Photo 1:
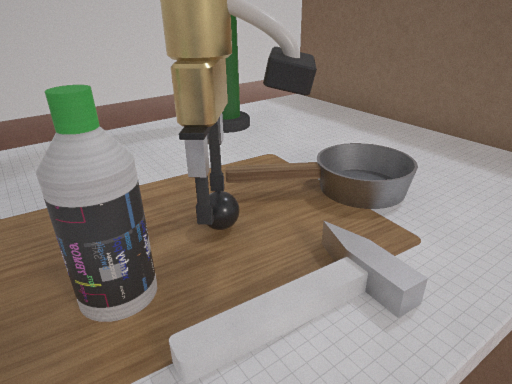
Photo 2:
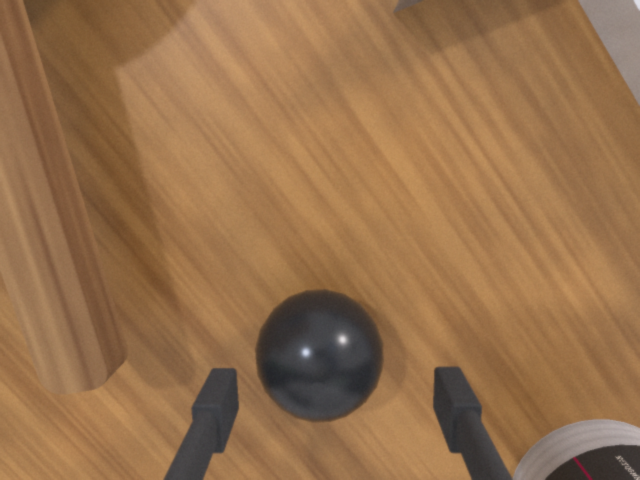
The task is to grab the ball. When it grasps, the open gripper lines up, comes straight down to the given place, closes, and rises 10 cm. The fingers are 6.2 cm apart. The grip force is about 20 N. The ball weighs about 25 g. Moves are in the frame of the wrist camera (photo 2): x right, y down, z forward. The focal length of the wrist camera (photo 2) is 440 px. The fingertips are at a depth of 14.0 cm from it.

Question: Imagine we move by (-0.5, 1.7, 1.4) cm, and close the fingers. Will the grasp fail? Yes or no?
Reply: Yes

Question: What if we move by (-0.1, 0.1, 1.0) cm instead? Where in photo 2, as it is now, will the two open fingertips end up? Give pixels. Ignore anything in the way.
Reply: (240, 381) and (423, 380)

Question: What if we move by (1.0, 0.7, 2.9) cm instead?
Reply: (276, 380) and (438, 379)
